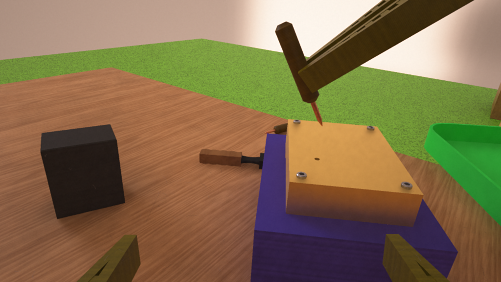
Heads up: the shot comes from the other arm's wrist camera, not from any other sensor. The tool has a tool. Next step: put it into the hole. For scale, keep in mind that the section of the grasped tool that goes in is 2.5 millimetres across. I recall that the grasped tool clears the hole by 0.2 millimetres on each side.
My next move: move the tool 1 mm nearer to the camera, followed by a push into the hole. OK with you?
Not yet. Swing the tool's rear end 28° to the right, pivoting on its lower end. Then make that move, and push it straight in.
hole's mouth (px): (317, 159)
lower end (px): (322, 126)
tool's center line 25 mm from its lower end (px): (303, 79)
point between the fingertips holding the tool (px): (305, 78)
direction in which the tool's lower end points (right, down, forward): [0.41, 0.87, 0.28]
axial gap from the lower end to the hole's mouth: 18 mm
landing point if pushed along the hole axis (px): (317, 157)
